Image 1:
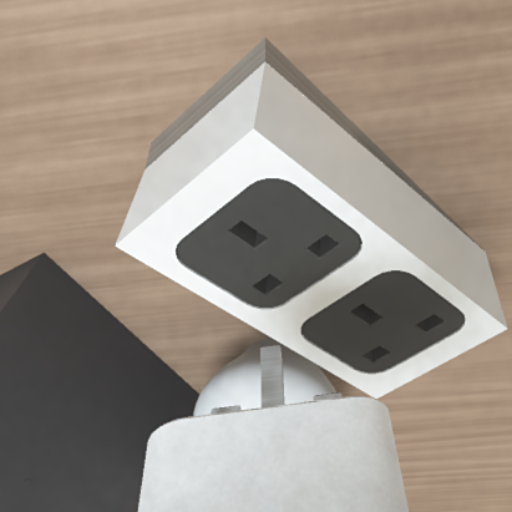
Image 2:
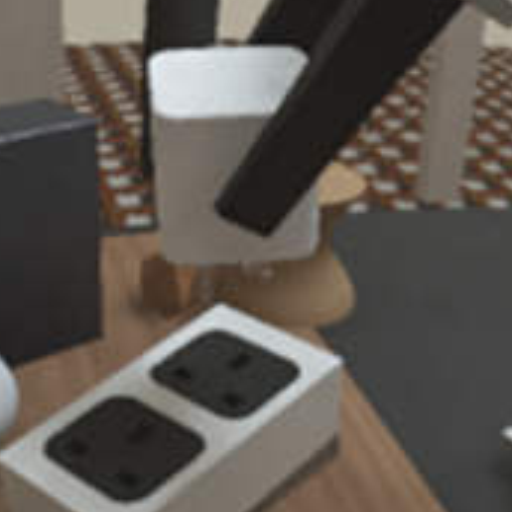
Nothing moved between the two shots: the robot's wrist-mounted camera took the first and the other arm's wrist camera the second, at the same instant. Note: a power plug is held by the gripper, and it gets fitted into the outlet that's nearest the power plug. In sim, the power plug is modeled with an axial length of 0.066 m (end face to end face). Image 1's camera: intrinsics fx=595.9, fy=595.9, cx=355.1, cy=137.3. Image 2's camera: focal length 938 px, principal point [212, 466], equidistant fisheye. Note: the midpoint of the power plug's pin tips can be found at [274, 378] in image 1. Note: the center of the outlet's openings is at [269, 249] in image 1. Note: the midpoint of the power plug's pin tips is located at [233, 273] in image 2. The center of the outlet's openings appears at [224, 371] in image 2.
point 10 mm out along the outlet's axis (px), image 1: [265, 278]
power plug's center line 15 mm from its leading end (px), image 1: [276, 448]
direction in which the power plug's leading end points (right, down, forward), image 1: [-0.14, -0.56, 0.81]
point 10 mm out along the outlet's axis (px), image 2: [223, 347]
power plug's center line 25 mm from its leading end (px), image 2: [233, 205]
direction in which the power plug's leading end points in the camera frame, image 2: [0.01, 0.65, 0.76]
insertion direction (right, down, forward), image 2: [0.04, 0.73, 0.69]
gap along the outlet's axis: 41 mm
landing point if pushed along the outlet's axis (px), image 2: [237, 379]
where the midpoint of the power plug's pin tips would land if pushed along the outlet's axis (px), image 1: [285, 239]
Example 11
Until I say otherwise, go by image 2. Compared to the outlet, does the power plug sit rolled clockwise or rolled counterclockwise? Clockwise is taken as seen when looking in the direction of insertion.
clockwise
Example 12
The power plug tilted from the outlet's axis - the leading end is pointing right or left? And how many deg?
2° left
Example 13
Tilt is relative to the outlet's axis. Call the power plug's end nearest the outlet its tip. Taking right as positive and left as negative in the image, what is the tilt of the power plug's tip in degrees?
-2°
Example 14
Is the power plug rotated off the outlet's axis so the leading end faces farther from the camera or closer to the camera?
farther
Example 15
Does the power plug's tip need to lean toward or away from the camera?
It needs to lean toward the camera.
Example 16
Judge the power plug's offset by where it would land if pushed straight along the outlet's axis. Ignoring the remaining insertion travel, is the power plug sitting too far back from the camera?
No.
